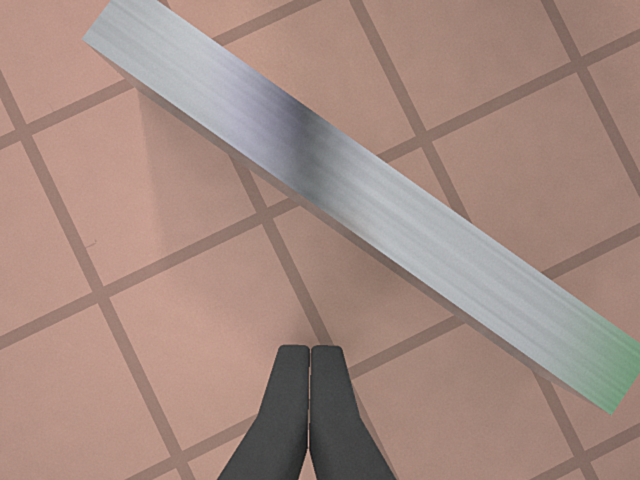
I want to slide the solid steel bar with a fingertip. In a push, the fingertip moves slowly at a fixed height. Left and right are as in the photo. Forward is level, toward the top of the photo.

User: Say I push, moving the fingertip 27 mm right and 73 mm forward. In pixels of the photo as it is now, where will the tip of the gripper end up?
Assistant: (401, 116)

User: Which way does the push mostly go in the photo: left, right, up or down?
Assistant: up

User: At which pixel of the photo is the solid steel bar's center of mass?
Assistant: (360, 203)

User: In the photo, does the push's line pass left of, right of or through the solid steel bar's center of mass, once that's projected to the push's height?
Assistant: Right of it

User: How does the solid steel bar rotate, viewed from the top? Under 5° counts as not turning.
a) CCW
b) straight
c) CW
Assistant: a

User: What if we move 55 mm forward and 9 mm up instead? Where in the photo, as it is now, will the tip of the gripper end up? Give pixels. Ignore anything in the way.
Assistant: (310, 169)

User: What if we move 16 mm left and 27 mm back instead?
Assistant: (255, 457)
